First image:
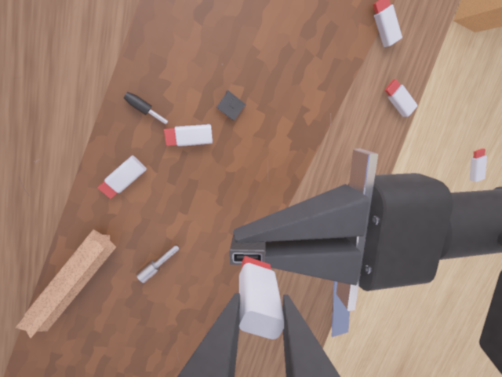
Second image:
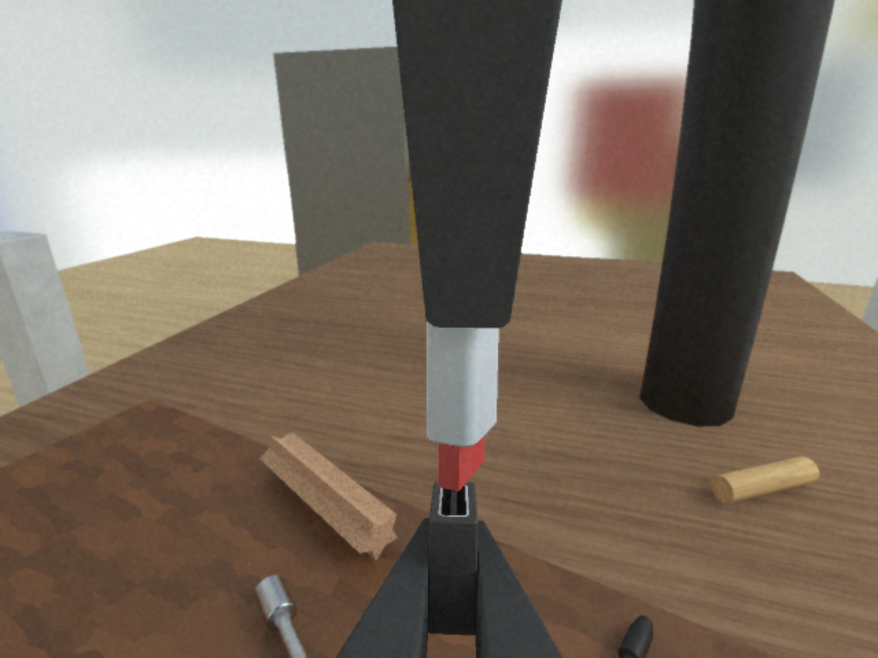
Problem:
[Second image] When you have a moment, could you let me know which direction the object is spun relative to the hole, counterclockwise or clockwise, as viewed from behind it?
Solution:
Clockwise
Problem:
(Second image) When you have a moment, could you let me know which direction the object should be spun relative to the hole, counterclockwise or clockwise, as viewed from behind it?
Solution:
Counterclockwise
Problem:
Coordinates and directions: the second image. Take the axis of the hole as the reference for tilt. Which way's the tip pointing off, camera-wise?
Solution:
Away from the camera.
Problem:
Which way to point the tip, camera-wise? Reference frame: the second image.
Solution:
Toward the camera.
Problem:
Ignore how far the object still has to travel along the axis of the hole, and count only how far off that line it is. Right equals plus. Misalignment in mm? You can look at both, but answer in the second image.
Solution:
2 mm
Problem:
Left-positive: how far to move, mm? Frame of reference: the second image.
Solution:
2 mm
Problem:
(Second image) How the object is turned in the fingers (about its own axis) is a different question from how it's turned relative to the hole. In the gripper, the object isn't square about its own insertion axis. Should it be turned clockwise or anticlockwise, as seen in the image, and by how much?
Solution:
anticlockwise, 22.4°
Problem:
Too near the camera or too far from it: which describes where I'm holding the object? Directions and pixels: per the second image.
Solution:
Too near the camera.
